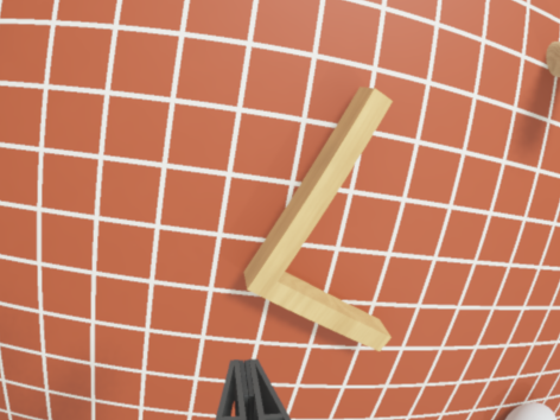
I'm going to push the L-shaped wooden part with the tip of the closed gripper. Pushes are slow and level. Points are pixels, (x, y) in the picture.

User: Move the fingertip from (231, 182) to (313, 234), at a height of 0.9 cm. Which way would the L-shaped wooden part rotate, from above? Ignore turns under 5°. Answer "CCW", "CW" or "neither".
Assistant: neither
